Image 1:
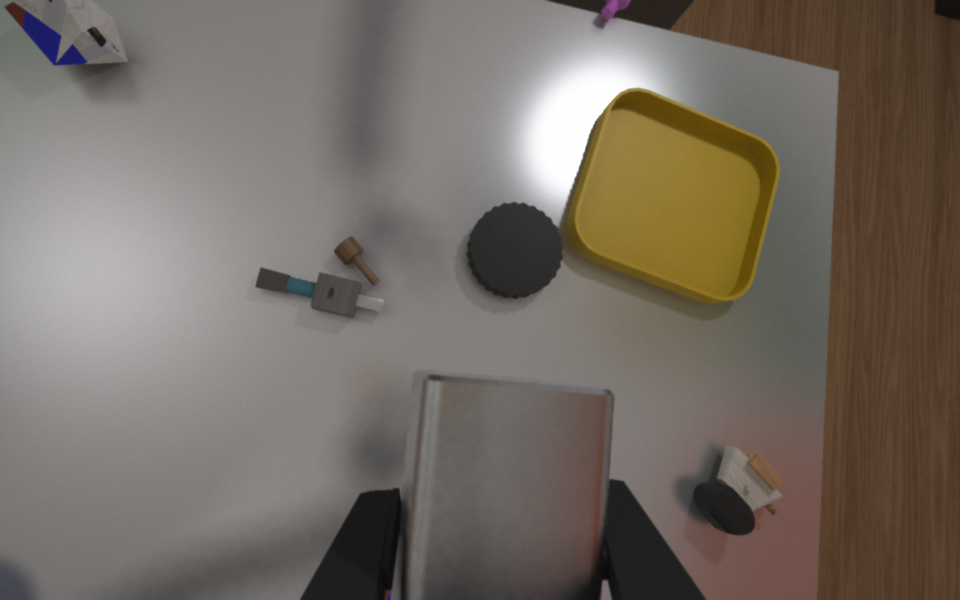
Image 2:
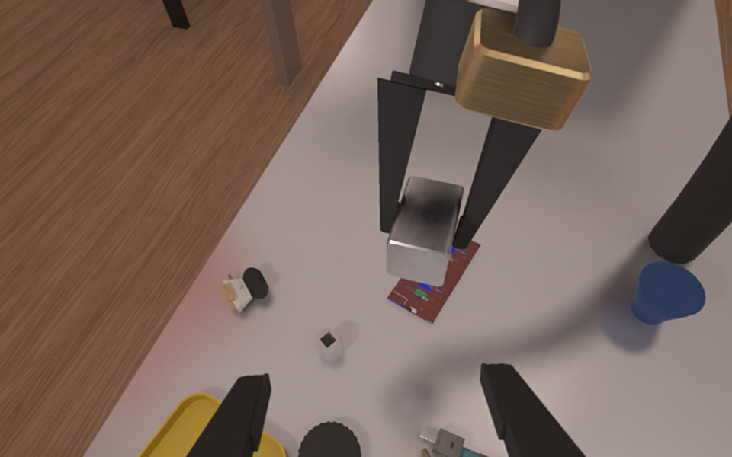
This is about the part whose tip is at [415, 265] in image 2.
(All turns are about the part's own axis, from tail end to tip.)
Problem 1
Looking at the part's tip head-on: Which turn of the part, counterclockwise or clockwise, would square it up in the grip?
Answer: Clockwise
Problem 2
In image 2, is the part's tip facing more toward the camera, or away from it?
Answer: Toward
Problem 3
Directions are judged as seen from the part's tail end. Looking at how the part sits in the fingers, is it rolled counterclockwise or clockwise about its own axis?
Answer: Clockwise
